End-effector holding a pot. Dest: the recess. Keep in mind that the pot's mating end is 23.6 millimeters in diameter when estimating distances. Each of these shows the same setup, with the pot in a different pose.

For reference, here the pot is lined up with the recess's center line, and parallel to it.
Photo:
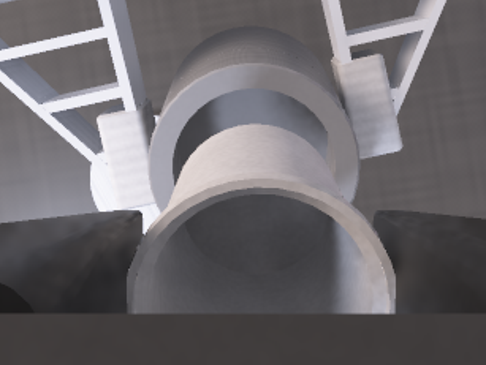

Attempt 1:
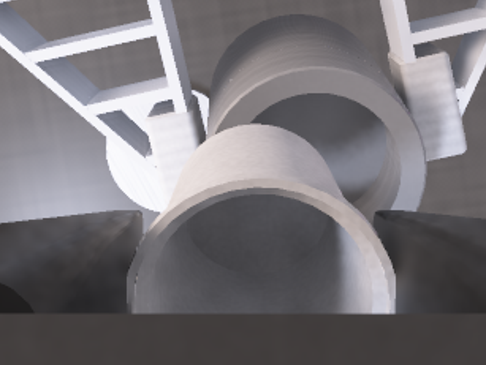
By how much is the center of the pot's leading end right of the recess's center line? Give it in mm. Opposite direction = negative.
-10
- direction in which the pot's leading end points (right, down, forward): [0.00, -0.17, 0.99]
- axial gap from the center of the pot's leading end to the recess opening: 9 mm

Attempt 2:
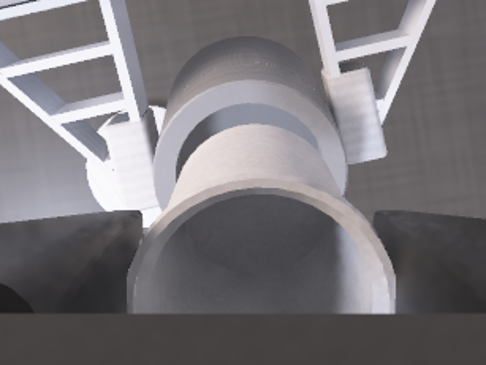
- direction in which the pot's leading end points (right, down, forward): [0.00, -0.17, 0.99]
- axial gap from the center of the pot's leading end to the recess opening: 26 mm

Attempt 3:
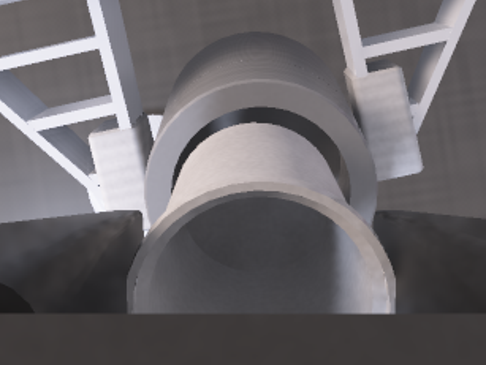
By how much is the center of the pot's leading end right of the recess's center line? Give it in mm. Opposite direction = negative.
-1
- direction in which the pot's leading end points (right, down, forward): [0.00, -0.18, 0.98]
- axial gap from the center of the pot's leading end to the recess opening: 3 mm

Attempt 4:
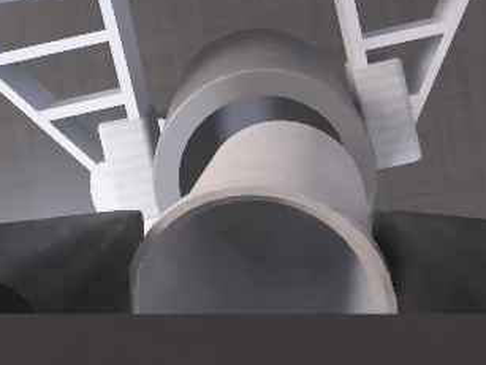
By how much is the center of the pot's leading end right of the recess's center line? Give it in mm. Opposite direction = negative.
+2
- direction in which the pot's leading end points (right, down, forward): [0.14, -0.21, 0.97]
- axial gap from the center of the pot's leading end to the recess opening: 8 mm

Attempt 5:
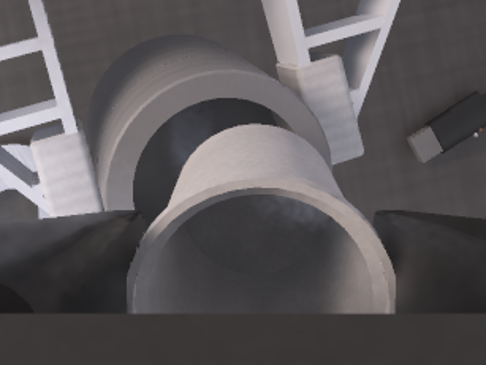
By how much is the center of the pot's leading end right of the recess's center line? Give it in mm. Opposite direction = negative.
+4
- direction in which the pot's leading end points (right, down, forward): [0.00, -0.17, 0.99]
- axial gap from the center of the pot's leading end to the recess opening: 4 mm

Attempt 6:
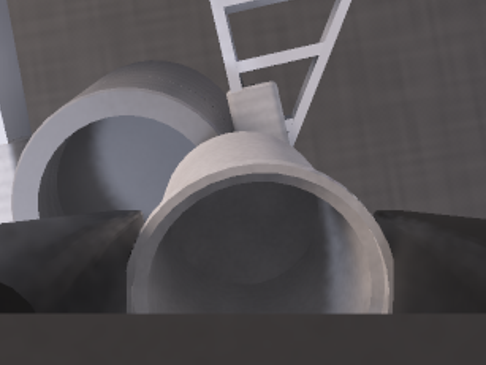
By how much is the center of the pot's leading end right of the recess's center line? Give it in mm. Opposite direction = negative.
+17
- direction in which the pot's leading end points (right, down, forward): [-0.06, -0.09, 0.99]
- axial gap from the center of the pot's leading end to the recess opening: 2 mm

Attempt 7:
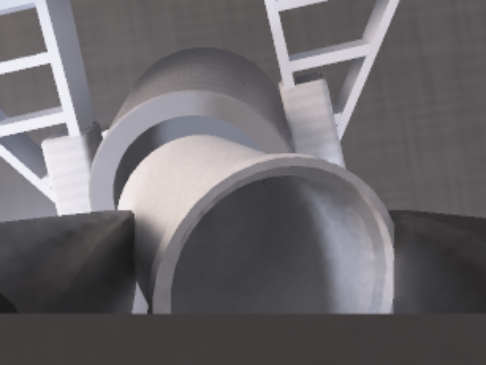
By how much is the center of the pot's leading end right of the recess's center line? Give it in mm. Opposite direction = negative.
+1
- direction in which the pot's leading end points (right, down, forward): [-0.36, -0.06, 0.93]
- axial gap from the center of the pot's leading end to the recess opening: 16 mm
